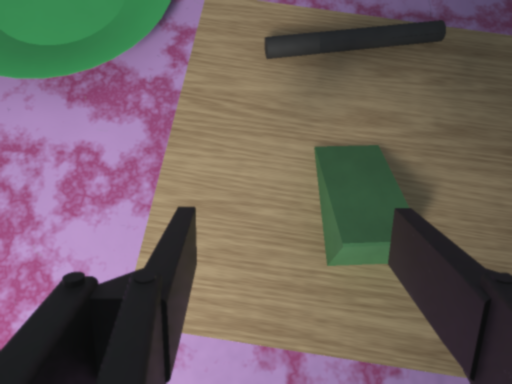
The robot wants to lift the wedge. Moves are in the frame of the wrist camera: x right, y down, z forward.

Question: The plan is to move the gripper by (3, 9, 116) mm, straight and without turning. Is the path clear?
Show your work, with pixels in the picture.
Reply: Path of the gripper's tip: (294, 236) to (282, 231)
Height above the table: 124 mm to 14 mm
After 77 mm, a finger hits the wedge at (347, 246).
Answer: No

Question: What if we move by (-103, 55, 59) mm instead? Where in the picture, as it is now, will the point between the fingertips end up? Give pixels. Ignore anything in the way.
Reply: (71, 336)

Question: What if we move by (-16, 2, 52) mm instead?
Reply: (249, 229)

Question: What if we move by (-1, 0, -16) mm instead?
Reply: (295, 242)

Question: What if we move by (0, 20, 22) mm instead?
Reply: (289, 280)

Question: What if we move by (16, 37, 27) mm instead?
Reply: (327, 319)

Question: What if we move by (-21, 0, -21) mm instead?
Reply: (232, 243)

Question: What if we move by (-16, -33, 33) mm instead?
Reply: (249, 150)

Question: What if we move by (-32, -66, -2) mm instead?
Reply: (203, 45)
